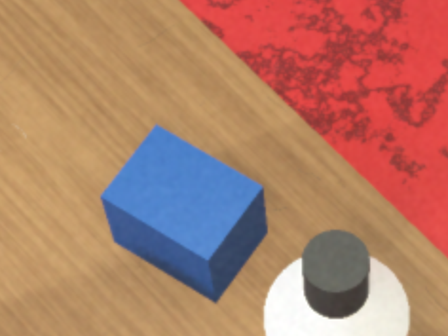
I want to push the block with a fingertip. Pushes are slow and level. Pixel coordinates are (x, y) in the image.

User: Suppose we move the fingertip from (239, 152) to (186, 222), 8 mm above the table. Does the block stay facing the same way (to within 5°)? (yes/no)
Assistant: no
